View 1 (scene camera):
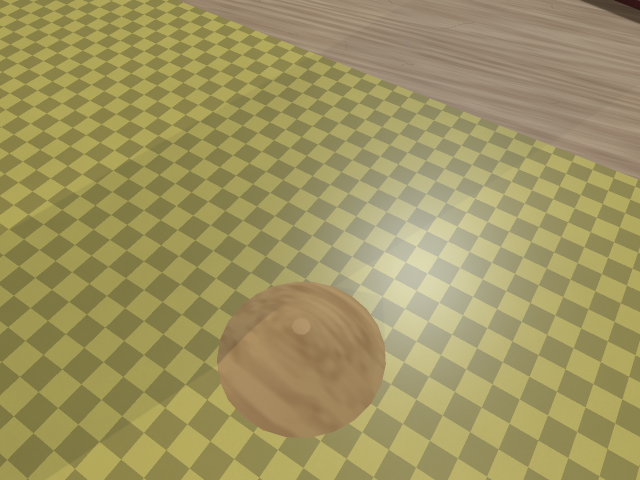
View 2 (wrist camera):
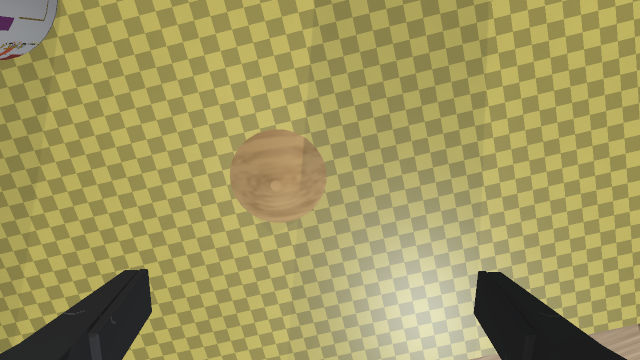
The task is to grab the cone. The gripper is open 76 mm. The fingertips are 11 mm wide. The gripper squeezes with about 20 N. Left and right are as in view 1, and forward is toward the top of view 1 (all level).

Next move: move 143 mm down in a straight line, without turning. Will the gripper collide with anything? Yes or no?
No
